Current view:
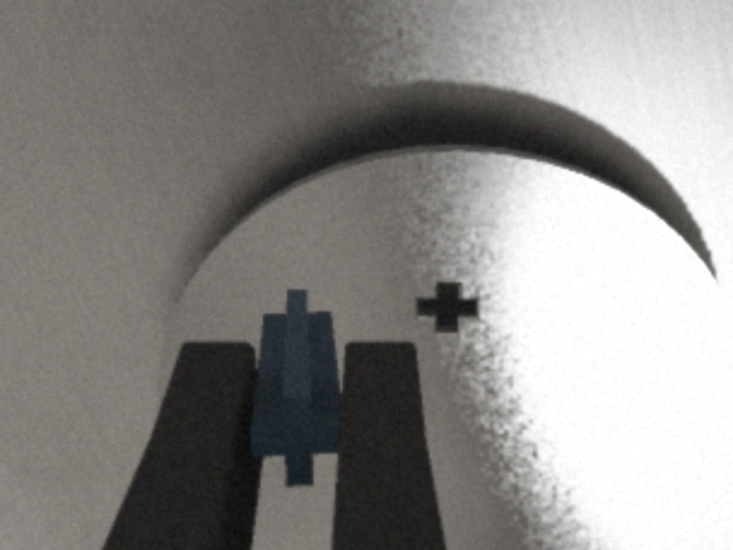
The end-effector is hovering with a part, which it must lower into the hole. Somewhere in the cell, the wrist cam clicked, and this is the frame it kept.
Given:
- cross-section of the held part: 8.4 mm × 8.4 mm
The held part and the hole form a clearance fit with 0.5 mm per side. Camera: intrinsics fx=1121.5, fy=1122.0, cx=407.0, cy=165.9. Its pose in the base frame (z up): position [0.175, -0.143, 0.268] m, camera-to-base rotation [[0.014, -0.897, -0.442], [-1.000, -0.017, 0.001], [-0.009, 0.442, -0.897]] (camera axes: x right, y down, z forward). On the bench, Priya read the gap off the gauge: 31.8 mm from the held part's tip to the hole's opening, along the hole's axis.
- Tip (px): (297, 322)
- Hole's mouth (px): (448, 309)
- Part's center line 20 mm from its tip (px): (298, 372)
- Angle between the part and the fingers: 28°
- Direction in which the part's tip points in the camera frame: [-0.10, -0.14, 0.99]
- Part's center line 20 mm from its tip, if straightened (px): (280, 426)
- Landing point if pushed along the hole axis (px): (318, 202)
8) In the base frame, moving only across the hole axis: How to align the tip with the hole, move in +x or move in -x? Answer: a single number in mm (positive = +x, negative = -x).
-18.8
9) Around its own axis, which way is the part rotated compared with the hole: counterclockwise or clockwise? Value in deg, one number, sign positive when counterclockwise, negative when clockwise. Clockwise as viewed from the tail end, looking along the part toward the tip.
1
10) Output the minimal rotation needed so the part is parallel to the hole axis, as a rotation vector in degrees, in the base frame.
[-6, -18, 0]
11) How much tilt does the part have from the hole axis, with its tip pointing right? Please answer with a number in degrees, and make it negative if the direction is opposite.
-5
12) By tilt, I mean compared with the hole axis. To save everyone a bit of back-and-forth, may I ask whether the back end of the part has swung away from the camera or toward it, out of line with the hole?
Toward
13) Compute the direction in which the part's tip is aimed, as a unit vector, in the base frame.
[-0.32, 0.10, -0.94]
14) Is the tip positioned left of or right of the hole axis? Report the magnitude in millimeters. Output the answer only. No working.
20.9 mm left
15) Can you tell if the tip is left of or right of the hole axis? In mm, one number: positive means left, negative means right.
20.9
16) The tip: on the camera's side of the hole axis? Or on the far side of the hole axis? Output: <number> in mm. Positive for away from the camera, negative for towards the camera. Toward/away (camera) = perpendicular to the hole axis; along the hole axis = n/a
-17.9
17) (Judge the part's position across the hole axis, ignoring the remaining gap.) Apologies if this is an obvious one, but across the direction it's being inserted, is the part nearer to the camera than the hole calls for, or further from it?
nearer
